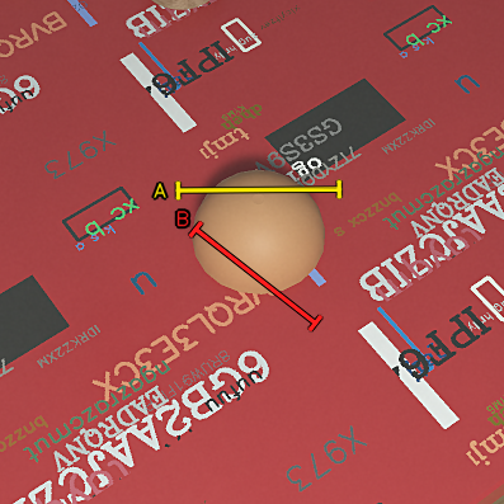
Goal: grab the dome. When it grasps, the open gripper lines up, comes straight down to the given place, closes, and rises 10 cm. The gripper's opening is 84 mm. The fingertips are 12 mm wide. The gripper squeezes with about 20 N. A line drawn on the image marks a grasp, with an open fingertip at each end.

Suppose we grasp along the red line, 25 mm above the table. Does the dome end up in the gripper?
No
